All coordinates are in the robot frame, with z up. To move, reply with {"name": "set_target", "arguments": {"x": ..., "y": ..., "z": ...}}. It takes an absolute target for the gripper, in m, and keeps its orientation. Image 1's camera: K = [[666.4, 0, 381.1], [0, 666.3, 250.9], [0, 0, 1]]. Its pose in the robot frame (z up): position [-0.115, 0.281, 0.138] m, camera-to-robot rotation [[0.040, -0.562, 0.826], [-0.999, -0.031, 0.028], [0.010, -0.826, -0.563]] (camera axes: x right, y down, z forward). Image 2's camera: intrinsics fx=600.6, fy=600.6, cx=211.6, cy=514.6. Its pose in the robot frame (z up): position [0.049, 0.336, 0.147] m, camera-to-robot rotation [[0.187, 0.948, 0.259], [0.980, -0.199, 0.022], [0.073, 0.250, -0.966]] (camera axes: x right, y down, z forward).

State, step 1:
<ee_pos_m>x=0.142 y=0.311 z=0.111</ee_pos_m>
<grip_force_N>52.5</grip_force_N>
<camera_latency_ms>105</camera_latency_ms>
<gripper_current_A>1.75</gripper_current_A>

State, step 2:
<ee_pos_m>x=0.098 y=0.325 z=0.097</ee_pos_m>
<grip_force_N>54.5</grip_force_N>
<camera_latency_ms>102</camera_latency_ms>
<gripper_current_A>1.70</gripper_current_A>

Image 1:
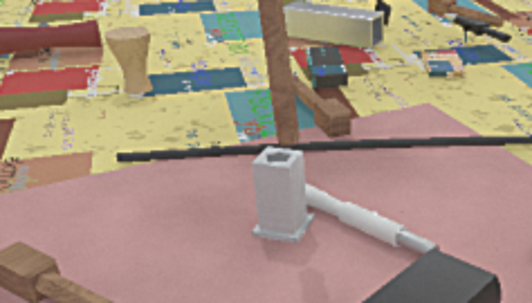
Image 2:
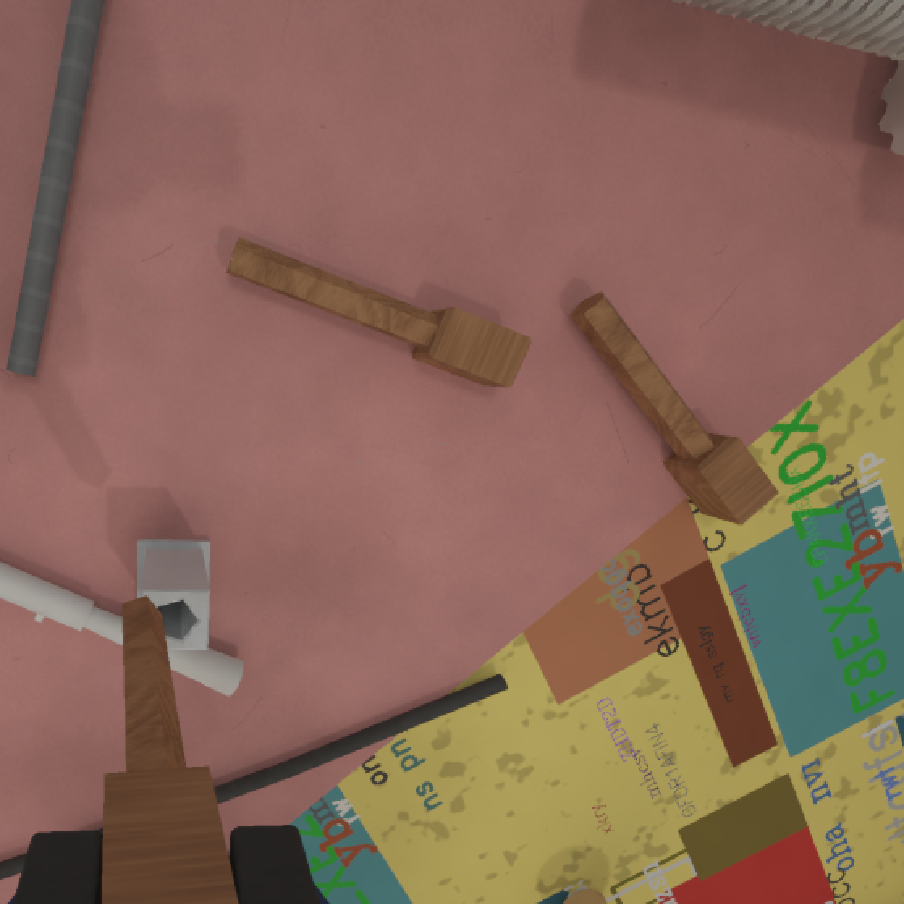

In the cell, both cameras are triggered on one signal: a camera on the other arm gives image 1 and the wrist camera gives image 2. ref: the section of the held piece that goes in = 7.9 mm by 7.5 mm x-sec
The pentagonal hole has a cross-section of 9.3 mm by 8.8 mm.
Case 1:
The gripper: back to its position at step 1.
{"name": "set_target", "arguments": {"x": 0.142, "y": 0.311, "z": 0.111}}
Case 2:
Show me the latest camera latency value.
102 ms
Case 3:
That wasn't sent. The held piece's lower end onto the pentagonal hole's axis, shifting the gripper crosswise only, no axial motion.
{"name": "set_target", "arguments": {"x": 0.105, "y": 0.331, "z": 0.097}}
